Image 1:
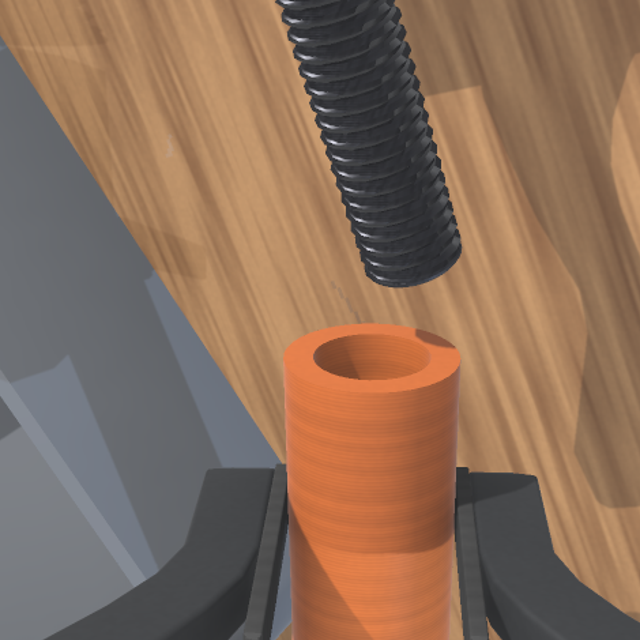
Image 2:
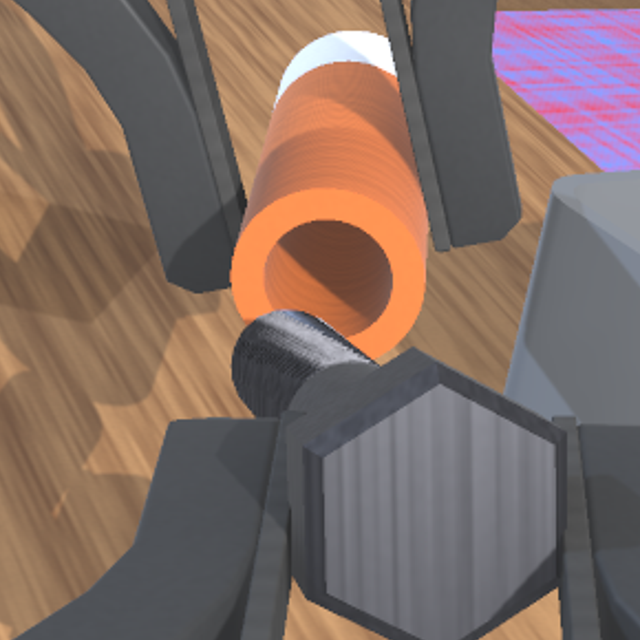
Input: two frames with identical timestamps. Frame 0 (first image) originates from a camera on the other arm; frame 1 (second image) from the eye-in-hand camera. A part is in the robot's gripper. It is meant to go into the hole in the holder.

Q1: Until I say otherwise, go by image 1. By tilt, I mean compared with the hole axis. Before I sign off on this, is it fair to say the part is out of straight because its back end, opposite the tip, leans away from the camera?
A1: No
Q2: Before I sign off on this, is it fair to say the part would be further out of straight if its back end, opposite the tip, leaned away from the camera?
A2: No
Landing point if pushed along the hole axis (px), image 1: [412, 342]
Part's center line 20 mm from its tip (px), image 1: [357, 68]
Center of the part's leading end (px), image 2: [286, 364]
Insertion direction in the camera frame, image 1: [-0.02, 0.88, 0.48]
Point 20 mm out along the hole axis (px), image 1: [373, 150]
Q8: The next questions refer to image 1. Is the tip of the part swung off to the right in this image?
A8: Yes.
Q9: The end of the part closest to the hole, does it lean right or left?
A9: It leans right.
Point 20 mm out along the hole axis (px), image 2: [313, 373]
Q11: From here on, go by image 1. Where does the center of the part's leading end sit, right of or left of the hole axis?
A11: Right
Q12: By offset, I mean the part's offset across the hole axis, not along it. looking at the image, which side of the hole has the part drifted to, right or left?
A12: right
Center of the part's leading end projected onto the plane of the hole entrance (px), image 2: [293, 325]
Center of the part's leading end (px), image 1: [414, 260]
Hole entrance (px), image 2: [328, 280]
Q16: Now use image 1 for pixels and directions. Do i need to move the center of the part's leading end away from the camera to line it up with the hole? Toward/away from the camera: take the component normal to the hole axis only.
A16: No
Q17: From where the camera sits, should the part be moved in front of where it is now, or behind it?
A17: in front
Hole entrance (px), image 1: [372, 356]
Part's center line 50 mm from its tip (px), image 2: [397, 474]
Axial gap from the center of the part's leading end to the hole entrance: 8.6 mm
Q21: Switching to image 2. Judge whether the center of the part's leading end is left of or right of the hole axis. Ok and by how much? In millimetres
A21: Left, 2.3 mm
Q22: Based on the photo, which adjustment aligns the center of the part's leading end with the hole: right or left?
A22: Right
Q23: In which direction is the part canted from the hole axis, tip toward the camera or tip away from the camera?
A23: Away
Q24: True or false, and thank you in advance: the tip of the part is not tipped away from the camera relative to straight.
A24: False
